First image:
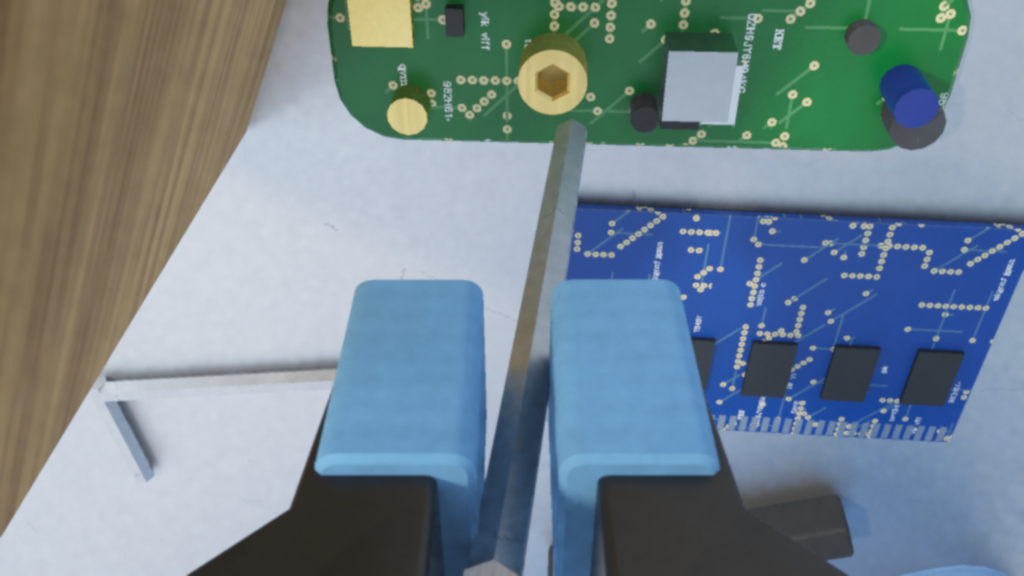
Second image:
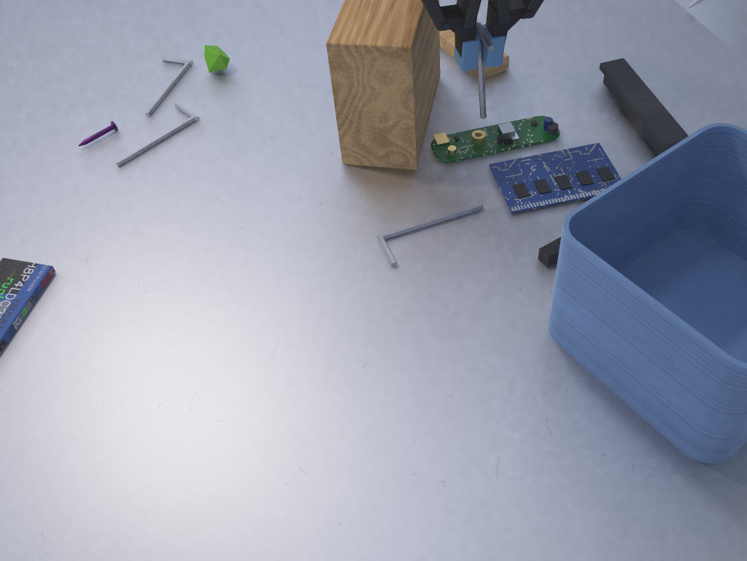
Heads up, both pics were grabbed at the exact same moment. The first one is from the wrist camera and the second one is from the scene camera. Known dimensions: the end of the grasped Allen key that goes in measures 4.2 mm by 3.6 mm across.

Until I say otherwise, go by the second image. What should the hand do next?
Swing the grasped Allen key's tail end 4 degrees right, pivoting on its leading end. Move the grasped Allen key 2.7 mm left and 0.6 mm closer to the camera. Then guide it straight in.

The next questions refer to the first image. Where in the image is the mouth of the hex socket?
[552, 82]

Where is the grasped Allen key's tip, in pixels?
[571, 133]

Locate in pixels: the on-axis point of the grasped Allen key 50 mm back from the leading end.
[522, 416]

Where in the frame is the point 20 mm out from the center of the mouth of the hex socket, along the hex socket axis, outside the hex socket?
[548, 154]

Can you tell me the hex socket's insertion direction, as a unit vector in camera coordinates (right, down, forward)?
[0.05, -0.60, 0.80]

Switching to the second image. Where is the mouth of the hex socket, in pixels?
[478, 134]

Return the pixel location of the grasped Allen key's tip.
[483, 117]

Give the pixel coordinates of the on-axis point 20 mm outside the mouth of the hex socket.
[479, 110]

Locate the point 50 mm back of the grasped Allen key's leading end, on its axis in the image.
[480, 52]

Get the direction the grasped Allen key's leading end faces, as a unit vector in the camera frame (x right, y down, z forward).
[0.15, 0.64, 0.76]

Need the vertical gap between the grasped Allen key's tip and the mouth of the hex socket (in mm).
13.7 mm

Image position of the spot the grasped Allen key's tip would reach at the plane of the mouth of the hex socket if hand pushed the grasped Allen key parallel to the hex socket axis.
[482, 133]

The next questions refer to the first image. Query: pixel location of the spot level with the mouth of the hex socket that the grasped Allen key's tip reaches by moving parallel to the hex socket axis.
[572, 85]

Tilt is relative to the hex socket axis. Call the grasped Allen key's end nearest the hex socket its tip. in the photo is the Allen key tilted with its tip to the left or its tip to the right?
right

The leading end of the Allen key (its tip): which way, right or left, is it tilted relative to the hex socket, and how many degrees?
Right, 4°
